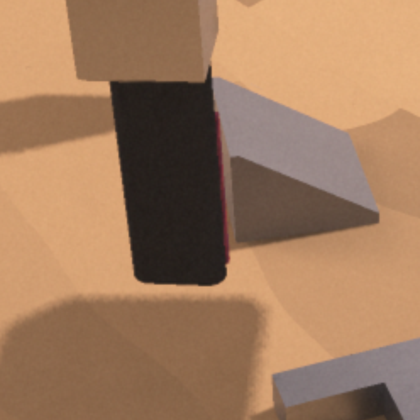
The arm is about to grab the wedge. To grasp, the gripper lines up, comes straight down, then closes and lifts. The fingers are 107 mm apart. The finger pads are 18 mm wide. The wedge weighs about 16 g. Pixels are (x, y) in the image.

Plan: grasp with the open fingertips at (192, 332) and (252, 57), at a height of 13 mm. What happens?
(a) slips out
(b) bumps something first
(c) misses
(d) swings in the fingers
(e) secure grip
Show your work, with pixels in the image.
Way in: clear.
The fingers overlap it by 12 mm from their tips.
Width at the pads: 37 mm
Once gripped, the pads press on it about 10° from head-on.
Weight: about 16 g
Center of mass: (275, 164), 10 mm horizontally from the middle of where it's gripped
The pads can hold that.
Answer: e
